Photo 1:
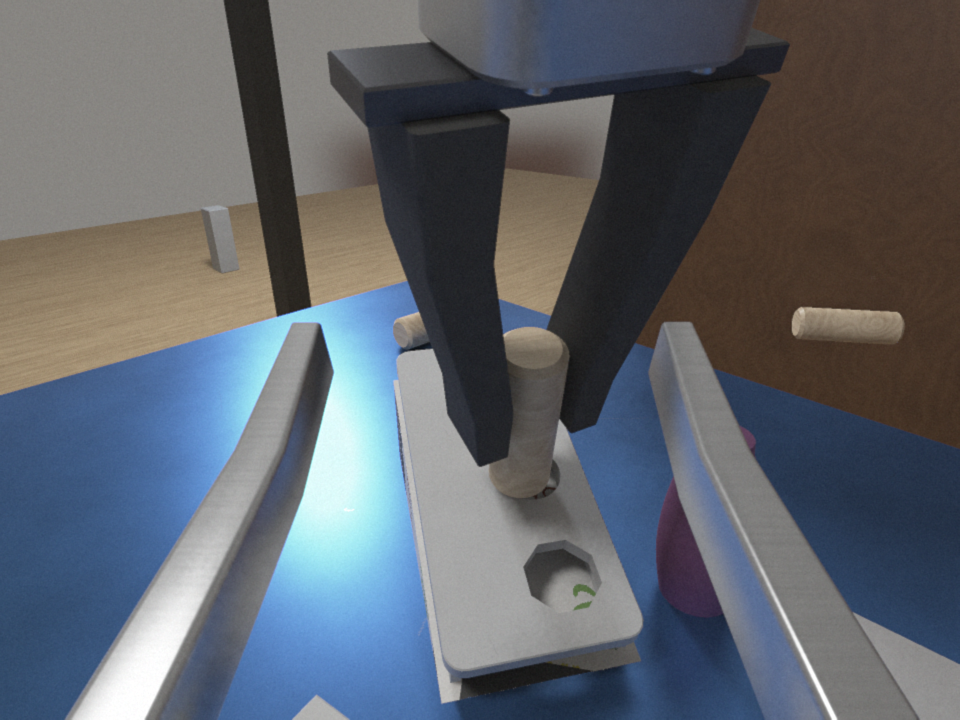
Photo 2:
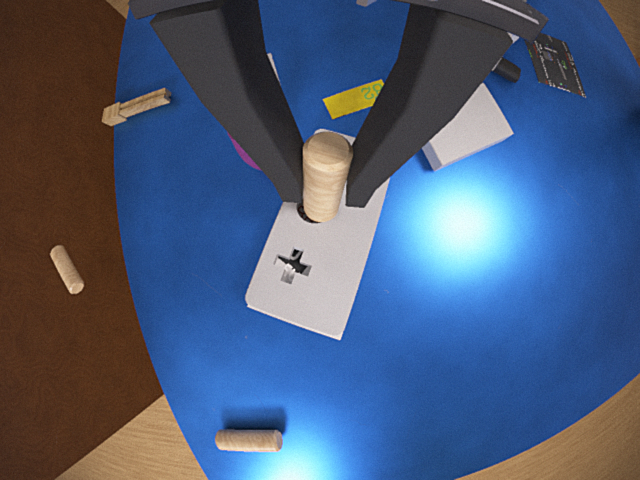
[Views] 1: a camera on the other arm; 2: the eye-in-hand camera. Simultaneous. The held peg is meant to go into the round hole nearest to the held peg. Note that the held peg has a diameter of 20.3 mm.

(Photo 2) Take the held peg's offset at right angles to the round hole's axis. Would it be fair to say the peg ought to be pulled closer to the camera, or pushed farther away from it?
pushed
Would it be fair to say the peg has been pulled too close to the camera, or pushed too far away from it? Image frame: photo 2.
pulled
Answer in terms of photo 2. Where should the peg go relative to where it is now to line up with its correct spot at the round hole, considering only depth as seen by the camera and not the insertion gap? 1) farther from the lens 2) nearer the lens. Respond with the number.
1
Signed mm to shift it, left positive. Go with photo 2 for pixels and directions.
3.8 mm
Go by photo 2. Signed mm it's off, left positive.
-3.8 mm
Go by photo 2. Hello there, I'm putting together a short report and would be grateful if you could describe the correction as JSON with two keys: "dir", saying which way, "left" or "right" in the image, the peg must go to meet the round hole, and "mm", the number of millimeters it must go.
{"dir": "left", "mm": 3.8}
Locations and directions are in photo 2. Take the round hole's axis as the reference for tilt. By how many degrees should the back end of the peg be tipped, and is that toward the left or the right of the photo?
3°, toward the left.
